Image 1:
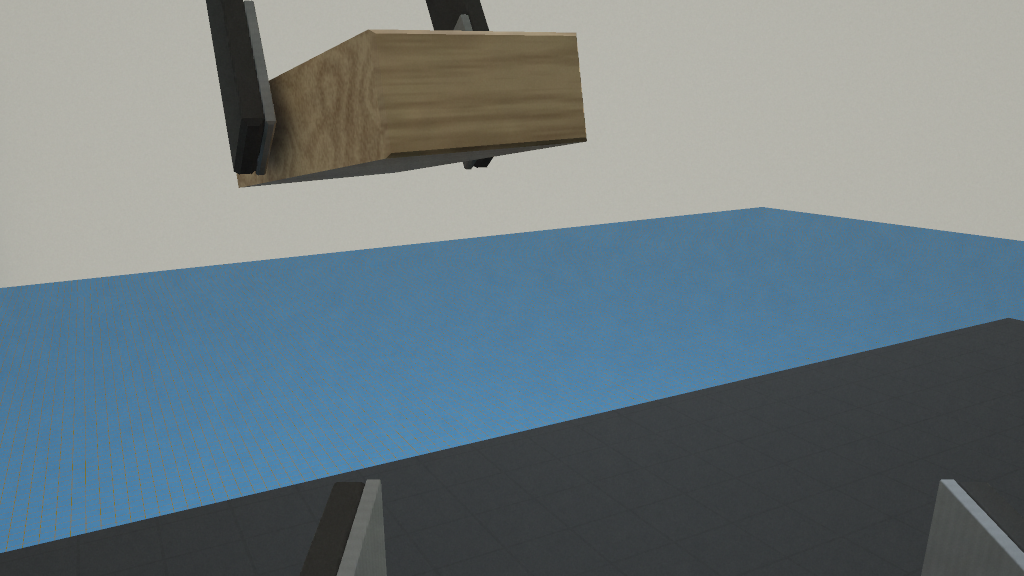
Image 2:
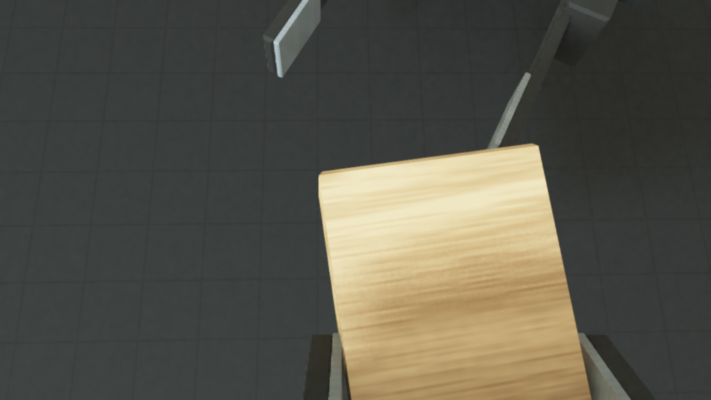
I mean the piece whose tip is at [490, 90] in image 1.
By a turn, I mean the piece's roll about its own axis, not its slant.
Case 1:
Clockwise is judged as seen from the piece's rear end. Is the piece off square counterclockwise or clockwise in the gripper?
Clockwise
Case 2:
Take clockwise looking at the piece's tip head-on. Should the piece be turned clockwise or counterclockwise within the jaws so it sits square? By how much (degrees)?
Clockwise, 4°
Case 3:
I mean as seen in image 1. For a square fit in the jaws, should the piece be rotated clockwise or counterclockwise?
Clockwise
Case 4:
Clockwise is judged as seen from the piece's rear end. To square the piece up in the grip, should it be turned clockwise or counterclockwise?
Counterclockwise
